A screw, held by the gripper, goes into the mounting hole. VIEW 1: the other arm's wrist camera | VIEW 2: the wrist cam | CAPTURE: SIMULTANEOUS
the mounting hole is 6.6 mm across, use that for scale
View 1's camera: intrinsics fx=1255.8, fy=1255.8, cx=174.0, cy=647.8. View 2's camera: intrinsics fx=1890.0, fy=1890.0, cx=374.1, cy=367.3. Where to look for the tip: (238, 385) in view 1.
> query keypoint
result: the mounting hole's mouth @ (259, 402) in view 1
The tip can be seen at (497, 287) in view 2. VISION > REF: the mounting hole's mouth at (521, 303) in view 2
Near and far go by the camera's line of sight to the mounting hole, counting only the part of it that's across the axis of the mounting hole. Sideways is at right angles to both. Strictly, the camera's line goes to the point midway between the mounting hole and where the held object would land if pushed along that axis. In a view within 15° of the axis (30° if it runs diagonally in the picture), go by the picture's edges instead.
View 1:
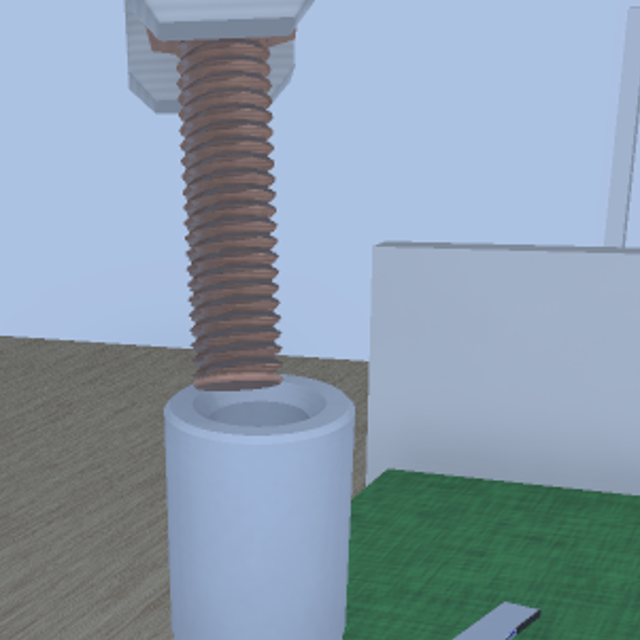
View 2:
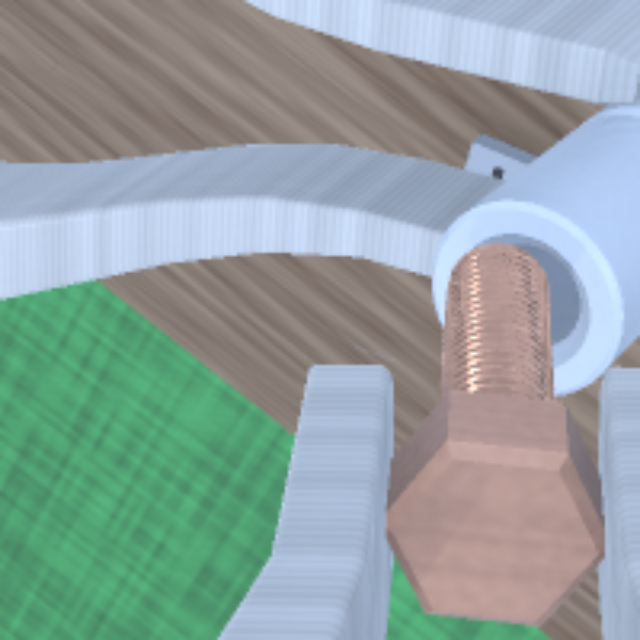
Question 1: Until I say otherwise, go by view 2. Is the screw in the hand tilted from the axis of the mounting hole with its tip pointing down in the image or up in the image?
Up
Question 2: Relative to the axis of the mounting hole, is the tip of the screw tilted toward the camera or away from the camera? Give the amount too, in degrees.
Away, 18°
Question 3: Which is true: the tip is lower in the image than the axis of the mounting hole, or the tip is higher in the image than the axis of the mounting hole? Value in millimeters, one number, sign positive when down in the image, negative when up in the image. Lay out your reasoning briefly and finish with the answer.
Tip at (497, 287), mounting hole at (521, 303)
Gap along the axis ≈ 1.5 mm
Pushed straight in, it lands at (509, 277)
Its miss has a component of 27.6 px up in the image
Scale that way ≈ 17.0 px/mm
Offset = 27.6 / 17.0 = 1.6 mm
Final answer: -1.6
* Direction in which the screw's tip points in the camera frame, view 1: [0.05, 1.00, 0.08]
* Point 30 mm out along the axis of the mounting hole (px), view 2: (243, 548)
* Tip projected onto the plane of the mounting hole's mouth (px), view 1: (238, 408)
